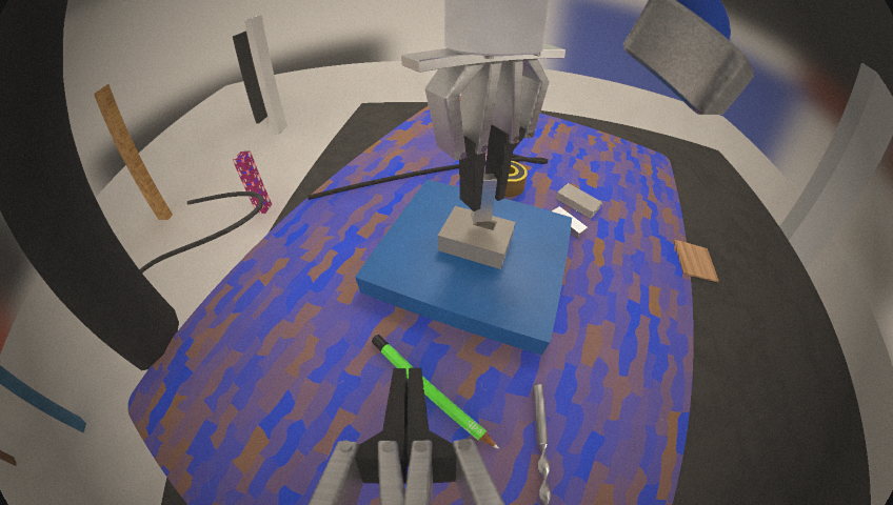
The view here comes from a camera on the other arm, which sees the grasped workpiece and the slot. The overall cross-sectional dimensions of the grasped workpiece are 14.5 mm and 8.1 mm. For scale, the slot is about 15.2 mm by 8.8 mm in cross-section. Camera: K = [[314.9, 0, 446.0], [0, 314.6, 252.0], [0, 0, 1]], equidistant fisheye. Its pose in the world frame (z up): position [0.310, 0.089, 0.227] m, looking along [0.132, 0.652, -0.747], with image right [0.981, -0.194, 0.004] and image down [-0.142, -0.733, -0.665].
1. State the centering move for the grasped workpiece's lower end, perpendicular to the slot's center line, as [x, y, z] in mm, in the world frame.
[4.9, 3.0, 0.0]

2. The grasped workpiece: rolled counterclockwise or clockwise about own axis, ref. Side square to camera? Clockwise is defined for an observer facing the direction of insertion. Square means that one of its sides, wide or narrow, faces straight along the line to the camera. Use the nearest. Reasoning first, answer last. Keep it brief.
Across its tip, its midline runs from (472, 219) to (489, 217)
Square to the camera, that would run from (472, 217) to (489, 219)
So it's rolled about 17° counterclockwise
So: counterclockwise

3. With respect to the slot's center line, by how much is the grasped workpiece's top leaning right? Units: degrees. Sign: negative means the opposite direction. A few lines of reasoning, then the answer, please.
Tip at (481, 218)
30 mm back along its center line: (484, 187)
If it were straight, that would be at (484, 187)
The difference has a component of 0.0 px right
At about 1.42 px/mm, that's 0.0 / 1.42 = 0.0 mm
Its top leans asin(0.0 / 30) = 0° that way
So: 0

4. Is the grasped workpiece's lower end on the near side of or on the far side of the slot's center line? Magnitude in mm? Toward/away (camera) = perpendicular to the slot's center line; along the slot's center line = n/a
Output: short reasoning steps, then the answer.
Tip at (481, 218), slot at (485, 223)
Gap along the axis ≈ 8.4 mm
Pushed straight in, it lands at (480, 226)
Its miss has a component of 3.9 px to the near side
Scale that way ≈ 0.86 px/mm
Offset = 3.9 / 0.86 = 4.5 mm
So: near side, 4.5 mm

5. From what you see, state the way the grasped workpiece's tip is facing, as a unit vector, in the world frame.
[0.00, 0.00, -1.00]

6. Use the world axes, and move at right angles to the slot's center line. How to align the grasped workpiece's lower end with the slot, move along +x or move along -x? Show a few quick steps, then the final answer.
Move right ≈ 3.6 mm, along [0.94, -0.35, 0.00]
Move to the far side ≈ 4.5 mm, along [0.35, 0.94, 0.00]
x: 3.6 × 0.94 + 4.5 × 0.35 = 5.0 mm
So: +x

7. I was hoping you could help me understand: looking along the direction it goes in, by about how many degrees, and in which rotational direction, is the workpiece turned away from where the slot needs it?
30° counterclockwise

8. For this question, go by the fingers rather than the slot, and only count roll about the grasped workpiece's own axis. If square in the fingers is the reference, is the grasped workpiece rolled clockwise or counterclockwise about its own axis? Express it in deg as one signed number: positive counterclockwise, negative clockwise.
-24

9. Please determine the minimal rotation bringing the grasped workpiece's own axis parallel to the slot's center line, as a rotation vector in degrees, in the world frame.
[0, 0, 0]

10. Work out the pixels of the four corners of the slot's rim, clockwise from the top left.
(477, 217), (495, 222), (492, 229), (474, 224)

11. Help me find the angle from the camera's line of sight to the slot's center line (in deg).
47 degrees

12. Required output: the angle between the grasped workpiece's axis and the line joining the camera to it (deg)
48 degrees

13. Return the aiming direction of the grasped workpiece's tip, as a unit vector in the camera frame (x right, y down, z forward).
[0.00, 0.67, 0.75]

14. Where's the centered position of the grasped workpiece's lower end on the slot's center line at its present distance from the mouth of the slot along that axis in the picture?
(486, 215)
